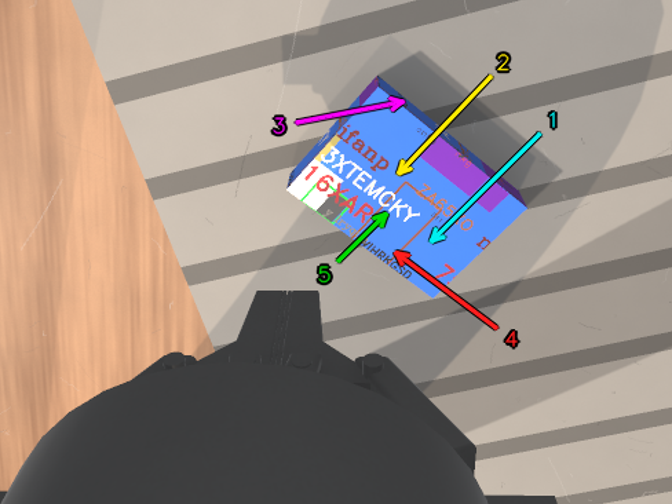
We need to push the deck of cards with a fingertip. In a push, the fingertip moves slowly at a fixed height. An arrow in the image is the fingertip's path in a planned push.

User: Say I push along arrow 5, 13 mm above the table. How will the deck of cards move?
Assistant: It slides along with almost no turn.
